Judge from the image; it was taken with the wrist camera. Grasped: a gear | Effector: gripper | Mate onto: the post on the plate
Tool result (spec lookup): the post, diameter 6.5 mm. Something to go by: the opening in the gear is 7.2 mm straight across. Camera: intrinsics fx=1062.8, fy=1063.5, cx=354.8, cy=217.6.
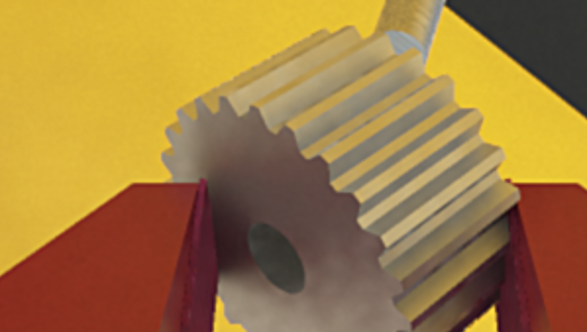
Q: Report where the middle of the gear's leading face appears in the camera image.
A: (391, 178)

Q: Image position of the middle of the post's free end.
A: (396, 55)

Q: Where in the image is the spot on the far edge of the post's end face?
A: (390, 77)

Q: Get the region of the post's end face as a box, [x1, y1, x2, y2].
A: [367, 30, 426, 79]

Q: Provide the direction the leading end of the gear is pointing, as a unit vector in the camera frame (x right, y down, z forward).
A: [0.68, -0.48, 0.56]

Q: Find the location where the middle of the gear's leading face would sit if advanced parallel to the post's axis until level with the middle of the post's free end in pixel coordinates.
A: (426, 61)

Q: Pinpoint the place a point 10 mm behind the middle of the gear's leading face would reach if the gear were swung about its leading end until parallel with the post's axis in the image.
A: (367, 256)

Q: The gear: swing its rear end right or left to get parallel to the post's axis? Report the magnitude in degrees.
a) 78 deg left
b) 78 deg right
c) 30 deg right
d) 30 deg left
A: c

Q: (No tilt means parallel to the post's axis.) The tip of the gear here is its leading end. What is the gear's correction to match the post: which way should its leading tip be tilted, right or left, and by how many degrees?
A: Left, 30 degrees
